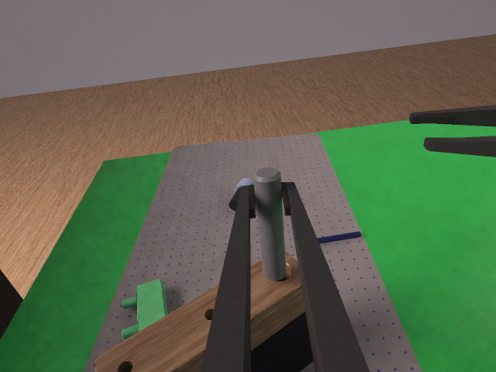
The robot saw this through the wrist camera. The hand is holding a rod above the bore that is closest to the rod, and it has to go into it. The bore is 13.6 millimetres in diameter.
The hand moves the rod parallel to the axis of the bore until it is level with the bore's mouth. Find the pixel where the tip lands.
[275, 279]
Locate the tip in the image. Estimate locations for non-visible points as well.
[274, 274]
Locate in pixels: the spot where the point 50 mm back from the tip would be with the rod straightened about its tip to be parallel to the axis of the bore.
[268, 201]
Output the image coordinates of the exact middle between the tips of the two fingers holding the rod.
[267, 187]
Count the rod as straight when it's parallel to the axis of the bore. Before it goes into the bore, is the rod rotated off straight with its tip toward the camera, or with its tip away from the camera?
It's rotated with its tip toward the camera.
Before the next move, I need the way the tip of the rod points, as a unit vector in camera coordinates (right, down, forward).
[0.10, 0.86, 0.51]
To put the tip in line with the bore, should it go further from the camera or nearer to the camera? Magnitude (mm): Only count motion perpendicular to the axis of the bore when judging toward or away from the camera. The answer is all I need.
Further, 5.7 mm
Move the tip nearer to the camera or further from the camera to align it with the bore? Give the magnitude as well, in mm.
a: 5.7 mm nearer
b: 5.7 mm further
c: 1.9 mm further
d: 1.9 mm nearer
b
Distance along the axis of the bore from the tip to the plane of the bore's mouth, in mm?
4.5 mm
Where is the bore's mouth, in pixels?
[279, 271]
